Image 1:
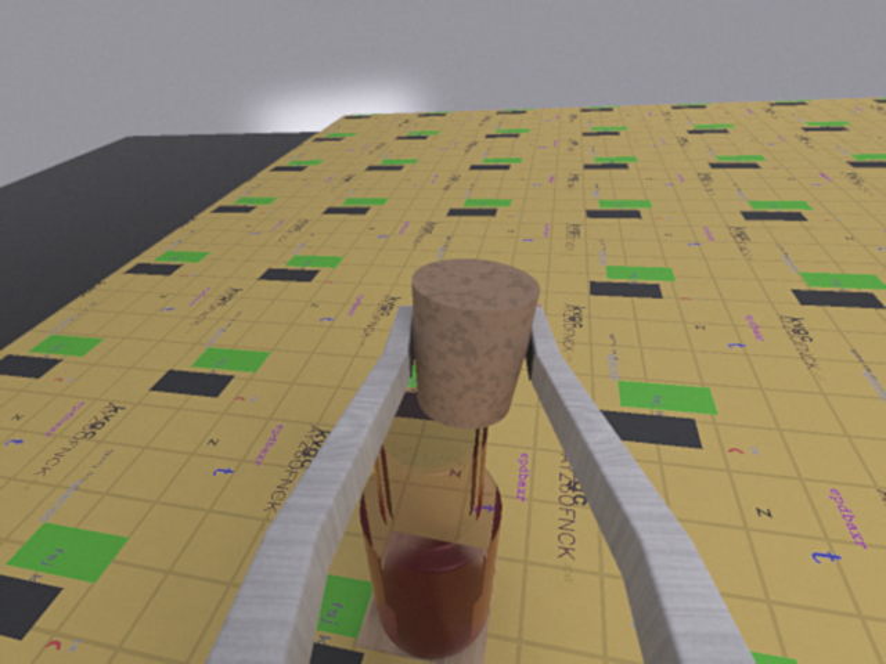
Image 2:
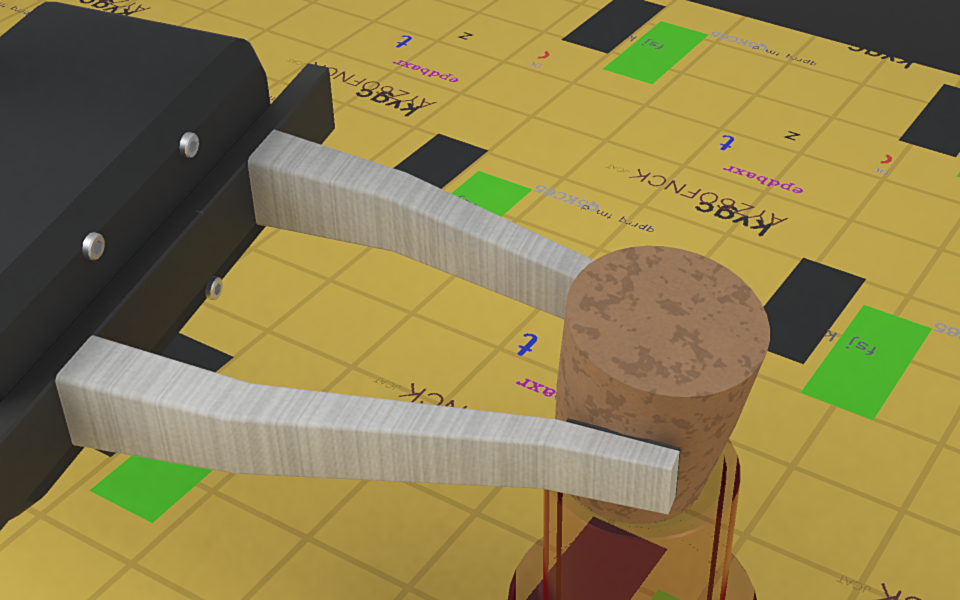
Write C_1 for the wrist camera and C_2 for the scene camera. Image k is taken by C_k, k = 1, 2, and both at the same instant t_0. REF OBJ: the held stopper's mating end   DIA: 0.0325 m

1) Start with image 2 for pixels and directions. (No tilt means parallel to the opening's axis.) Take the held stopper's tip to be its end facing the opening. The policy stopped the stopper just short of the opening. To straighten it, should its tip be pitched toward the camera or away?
Its tip should be pitched toward the camera.
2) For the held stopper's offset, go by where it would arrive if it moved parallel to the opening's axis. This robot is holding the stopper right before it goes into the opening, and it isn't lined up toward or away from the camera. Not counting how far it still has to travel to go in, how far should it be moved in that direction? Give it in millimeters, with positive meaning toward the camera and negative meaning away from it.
-10.8 mm
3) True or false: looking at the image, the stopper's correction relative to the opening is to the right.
True
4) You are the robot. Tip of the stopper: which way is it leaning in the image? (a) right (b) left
b
